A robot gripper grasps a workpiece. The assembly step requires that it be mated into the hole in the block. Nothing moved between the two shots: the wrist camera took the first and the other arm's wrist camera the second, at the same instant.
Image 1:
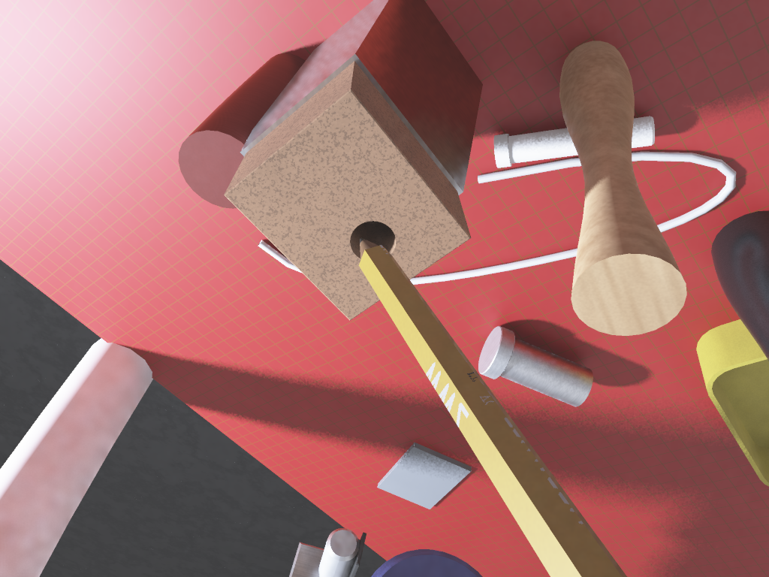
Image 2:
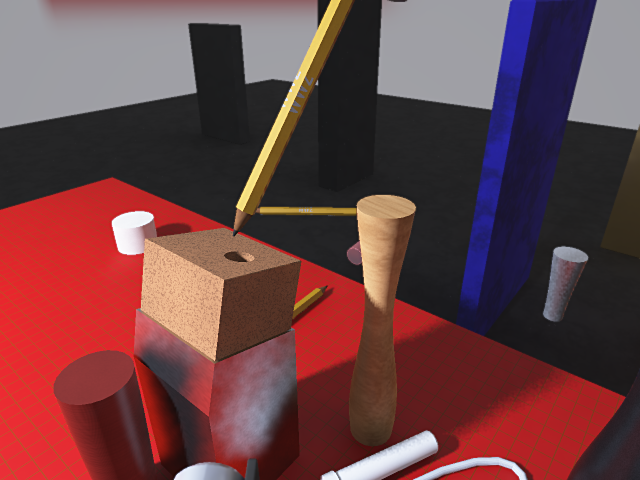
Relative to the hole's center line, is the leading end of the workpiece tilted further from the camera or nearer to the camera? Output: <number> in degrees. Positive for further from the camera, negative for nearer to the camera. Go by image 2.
-2
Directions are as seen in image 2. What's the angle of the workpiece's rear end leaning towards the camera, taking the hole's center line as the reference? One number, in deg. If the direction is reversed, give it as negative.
-2
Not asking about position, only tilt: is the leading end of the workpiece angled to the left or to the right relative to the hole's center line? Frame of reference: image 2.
Left
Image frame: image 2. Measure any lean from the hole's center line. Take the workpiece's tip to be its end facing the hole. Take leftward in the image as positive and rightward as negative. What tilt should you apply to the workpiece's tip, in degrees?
-17°
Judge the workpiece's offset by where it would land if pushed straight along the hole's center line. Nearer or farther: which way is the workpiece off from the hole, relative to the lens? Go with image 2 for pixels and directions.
Farther
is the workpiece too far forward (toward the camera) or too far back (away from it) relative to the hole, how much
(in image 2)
too far back, 4.5 mm
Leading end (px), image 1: (361, 239)
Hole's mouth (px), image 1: (373, 241)
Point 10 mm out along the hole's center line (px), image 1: (372, 258)
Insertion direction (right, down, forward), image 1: [-0.01, -0.52, 0.85]
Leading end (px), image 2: (233, 236)
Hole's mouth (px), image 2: (239, 256)
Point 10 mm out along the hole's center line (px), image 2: (241, 235)
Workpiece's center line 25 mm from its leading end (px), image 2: (256, 185)
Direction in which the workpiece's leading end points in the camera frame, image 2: [-0.44, 0.88, 0.17]
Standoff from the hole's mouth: 7.8 mm
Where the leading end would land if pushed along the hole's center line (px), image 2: (231, 252)
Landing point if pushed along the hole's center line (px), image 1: (361, 227)
